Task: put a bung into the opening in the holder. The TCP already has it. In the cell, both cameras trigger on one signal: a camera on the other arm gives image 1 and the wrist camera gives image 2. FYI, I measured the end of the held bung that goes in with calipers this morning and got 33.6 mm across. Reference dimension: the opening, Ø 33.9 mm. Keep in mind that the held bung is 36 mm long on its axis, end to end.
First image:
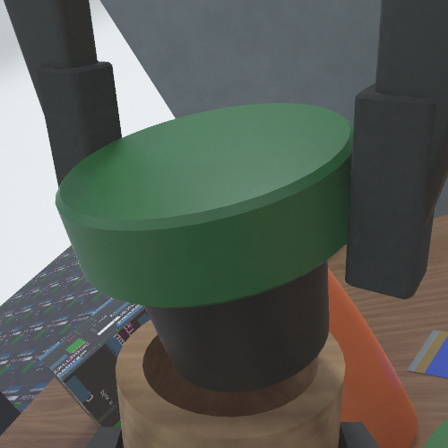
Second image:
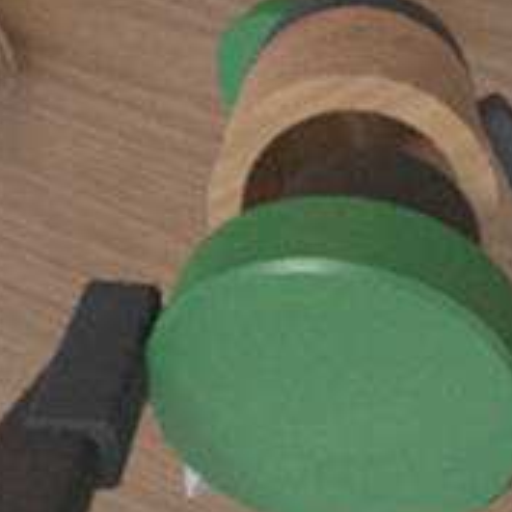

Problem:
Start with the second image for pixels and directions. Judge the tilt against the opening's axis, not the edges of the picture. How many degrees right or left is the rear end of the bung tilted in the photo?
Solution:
7° left.
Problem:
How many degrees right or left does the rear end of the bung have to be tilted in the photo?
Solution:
7° right.
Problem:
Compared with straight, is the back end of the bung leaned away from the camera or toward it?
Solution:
Away from the camera
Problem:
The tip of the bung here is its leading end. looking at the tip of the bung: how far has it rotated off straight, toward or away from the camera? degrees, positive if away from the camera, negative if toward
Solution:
-10°
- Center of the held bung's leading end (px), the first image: (248, 331)
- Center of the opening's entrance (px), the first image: (231, 355)
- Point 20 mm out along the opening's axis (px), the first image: (230, 262)
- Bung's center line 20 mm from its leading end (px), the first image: (226, 239)
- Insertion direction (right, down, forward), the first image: [-0.01, 0.93, 0.37]
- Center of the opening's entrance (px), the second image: (352, 216)
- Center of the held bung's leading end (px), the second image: (376, 236)
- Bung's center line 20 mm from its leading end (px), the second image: (355, 328)
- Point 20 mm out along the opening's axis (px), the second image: (348, 282)
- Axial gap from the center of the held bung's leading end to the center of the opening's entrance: 6 mm
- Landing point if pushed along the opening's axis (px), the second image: (376, 216)
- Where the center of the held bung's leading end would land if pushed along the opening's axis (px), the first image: (248, 360)
